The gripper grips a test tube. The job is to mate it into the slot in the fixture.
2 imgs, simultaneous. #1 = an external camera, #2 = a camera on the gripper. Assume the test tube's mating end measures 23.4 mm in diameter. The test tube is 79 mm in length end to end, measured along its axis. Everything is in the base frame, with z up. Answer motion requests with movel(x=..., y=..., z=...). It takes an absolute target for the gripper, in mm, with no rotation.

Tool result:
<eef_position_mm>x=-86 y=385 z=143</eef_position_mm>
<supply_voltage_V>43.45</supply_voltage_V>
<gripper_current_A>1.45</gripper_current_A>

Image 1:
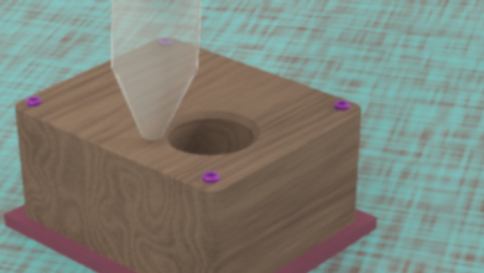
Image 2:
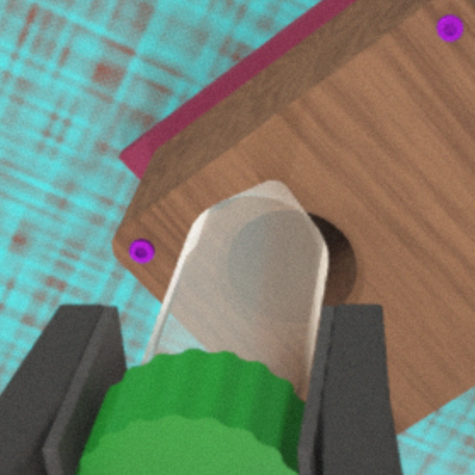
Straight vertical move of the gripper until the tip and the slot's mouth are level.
movel(x=-86, y=385, z=141)
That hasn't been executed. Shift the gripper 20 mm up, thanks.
movel(x=-86, y=385, z=163)
